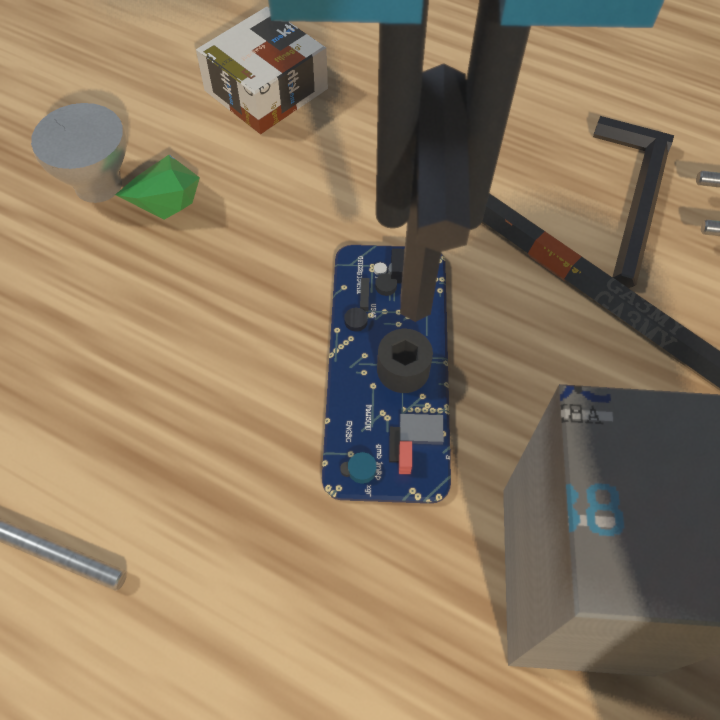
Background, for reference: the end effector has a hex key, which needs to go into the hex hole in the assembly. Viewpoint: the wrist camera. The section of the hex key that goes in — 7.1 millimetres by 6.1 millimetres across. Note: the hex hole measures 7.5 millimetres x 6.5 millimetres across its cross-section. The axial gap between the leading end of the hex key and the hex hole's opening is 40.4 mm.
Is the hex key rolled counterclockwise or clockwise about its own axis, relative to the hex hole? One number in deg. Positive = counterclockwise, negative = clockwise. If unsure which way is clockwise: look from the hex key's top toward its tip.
0

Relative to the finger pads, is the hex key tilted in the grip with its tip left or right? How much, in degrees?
0°

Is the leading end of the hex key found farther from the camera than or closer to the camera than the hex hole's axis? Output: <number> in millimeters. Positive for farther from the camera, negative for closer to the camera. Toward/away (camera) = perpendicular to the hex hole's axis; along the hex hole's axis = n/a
-12.6

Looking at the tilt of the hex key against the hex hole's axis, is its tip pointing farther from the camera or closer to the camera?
farther

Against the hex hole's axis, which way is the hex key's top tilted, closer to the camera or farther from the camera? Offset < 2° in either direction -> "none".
closer
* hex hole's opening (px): (405, 352)
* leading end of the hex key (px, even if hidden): (415, 307)
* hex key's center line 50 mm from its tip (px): (436, 145)
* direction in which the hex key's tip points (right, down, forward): [0.01, 0.39, 0.92]
